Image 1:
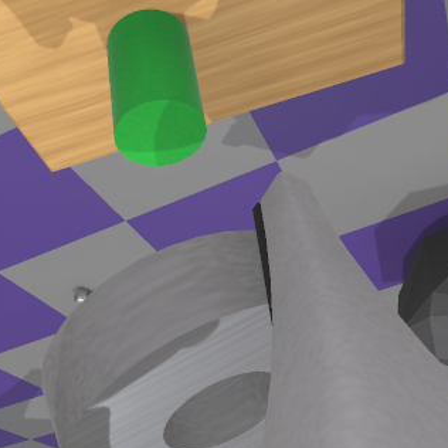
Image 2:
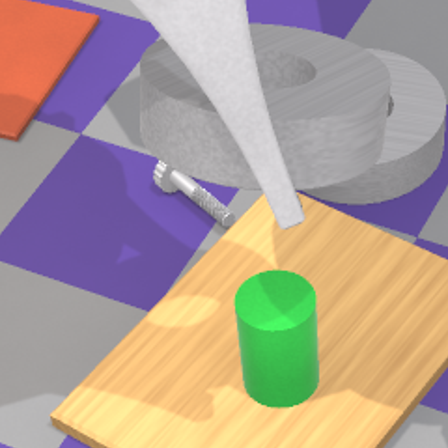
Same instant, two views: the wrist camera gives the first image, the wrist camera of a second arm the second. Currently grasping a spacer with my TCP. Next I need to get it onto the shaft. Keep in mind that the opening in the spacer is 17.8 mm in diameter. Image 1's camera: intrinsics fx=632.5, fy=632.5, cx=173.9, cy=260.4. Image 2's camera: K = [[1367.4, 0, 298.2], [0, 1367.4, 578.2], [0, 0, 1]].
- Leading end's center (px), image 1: [189, 342]
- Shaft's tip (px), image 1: [160, 135]
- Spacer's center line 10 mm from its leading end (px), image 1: [217, 398]
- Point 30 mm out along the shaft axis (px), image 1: [179, 274]
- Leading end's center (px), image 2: [262, 137]
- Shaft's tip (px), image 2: [275, 299]
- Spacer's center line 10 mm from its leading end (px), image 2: [265, 82]
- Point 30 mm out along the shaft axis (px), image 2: [266, 188]
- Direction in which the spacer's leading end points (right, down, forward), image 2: [-0.07, 0.75, 0.66]
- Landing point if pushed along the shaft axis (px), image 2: [274, 299]
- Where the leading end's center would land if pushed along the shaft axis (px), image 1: [160, 134]
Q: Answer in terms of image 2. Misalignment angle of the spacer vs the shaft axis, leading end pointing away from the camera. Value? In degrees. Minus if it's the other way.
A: -17
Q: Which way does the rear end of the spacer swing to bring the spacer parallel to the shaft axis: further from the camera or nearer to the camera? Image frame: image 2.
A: Nearer
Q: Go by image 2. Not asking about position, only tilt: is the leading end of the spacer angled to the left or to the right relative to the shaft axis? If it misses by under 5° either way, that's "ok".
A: Left
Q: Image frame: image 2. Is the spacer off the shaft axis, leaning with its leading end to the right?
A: No
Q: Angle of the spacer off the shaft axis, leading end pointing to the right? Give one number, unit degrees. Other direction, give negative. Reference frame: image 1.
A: -16
